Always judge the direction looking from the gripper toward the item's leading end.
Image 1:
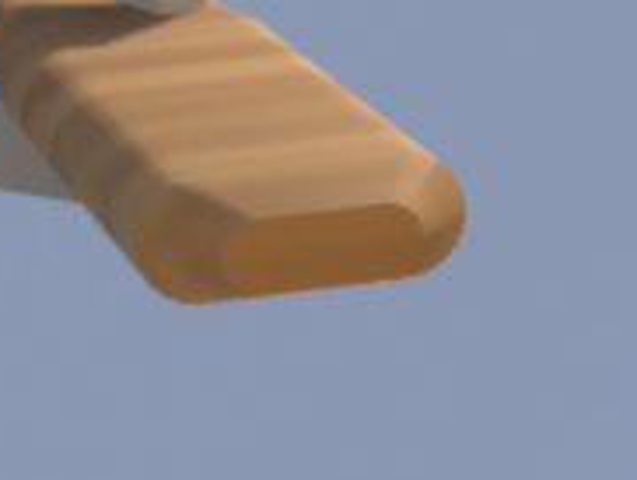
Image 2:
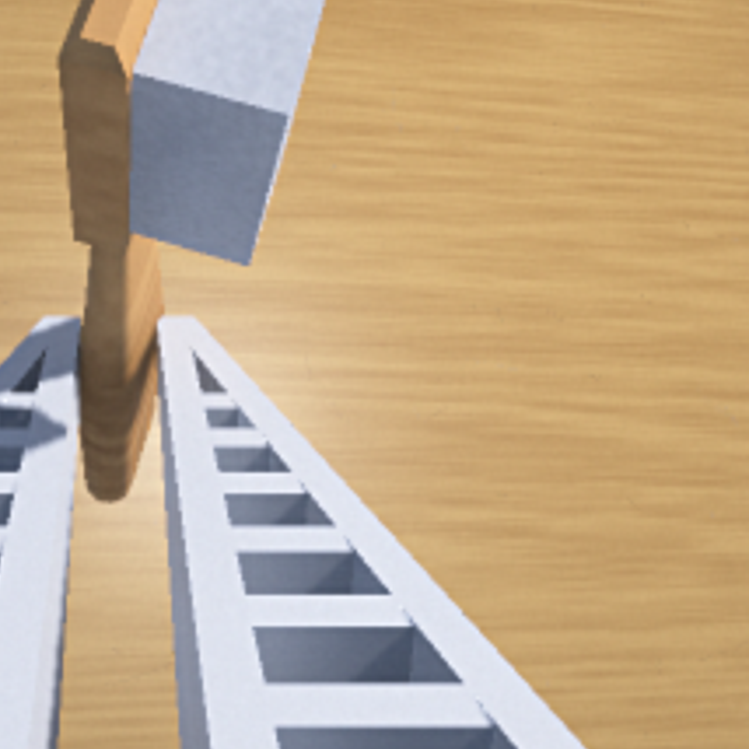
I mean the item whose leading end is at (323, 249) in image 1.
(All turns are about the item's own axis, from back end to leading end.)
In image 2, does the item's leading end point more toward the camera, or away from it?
away
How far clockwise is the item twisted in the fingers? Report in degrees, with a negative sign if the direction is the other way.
17.8
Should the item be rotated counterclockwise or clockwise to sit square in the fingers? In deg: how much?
17.8 deg counterclockwise
